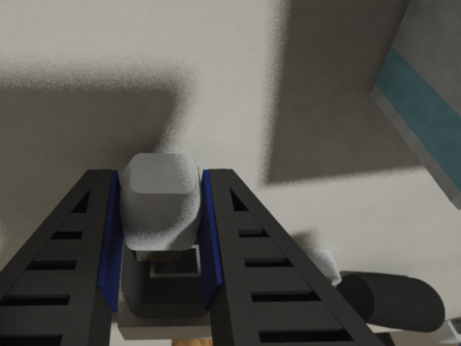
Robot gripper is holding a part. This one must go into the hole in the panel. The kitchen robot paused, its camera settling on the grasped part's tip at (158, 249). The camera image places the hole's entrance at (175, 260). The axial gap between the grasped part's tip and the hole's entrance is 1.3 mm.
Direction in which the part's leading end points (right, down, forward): [-0.04, 0.65, 0.76]
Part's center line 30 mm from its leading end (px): (161, 191)
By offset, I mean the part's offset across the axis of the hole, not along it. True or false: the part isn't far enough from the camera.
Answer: False
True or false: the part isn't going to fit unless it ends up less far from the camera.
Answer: True
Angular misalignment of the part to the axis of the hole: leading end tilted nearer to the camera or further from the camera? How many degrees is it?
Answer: 0°
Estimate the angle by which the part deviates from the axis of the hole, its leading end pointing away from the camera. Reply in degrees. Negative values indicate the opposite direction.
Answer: 0
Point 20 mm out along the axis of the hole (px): (178, 228)
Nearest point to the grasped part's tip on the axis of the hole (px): (175, 258)
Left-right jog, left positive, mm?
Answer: -5.0 mm
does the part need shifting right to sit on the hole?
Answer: yes
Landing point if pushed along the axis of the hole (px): (158, 251)
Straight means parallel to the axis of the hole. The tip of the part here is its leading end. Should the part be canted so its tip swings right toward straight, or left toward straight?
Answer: Right
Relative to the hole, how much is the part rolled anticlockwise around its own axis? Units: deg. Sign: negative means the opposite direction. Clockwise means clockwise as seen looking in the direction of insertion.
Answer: 0
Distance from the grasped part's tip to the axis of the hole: 5.5 mm
